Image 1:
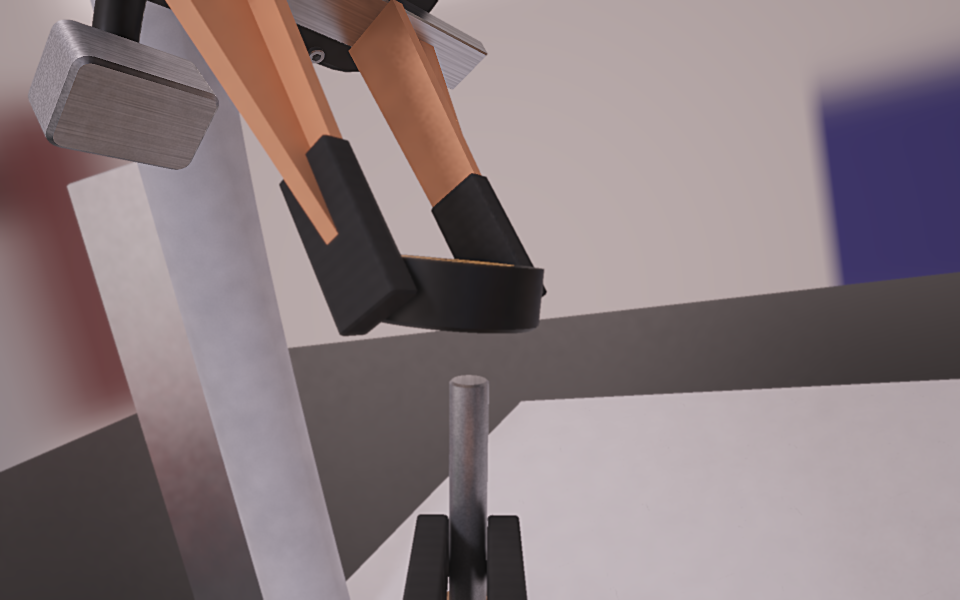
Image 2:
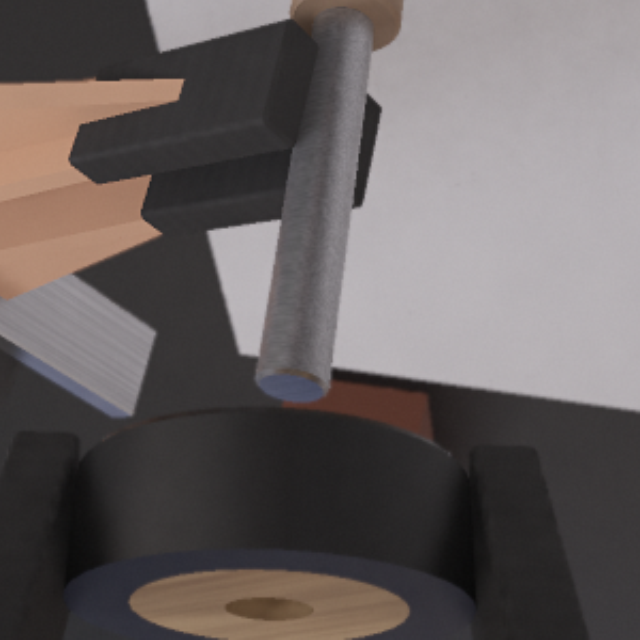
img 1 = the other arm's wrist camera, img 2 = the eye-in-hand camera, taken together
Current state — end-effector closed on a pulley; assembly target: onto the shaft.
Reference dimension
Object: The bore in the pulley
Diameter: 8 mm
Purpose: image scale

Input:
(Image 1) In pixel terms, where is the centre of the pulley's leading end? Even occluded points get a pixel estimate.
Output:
(445, 319)
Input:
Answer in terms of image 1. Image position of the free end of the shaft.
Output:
(469, 379)
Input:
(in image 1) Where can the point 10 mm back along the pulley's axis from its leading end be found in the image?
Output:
(450, 269)
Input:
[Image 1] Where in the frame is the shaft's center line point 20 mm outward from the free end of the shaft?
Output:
(470, 278)
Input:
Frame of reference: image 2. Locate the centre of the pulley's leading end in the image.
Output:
(273, 476)
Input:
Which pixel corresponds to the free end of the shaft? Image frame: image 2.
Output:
(291, 388)
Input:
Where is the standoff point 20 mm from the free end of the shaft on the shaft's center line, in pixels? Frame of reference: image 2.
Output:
(261, 589)
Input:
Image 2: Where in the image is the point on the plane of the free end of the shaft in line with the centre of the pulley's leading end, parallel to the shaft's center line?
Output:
(290, 364)
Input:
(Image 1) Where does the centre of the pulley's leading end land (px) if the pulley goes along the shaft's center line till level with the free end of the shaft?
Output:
(445, 375)
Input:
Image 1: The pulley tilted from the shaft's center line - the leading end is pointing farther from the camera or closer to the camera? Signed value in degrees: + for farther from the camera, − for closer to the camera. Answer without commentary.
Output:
-4.5
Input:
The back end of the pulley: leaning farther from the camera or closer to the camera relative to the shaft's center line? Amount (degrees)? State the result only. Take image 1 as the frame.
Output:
Farther, 4.5°
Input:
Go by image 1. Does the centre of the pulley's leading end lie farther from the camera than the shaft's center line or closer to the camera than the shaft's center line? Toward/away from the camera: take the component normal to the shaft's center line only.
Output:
Farther
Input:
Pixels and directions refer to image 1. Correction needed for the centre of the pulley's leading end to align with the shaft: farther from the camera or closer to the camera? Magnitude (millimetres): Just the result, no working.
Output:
Closer, 3 mm
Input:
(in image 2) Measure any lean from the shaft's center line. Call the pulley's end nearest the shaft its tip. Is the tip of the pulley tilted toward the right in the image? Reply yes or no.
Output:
no
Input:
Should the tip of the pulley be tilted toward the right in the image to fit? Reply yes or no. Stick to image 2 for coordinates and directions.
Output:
yes
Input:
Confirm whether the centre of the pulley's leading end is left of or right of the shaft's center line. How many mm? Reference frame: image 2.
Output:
0 mm
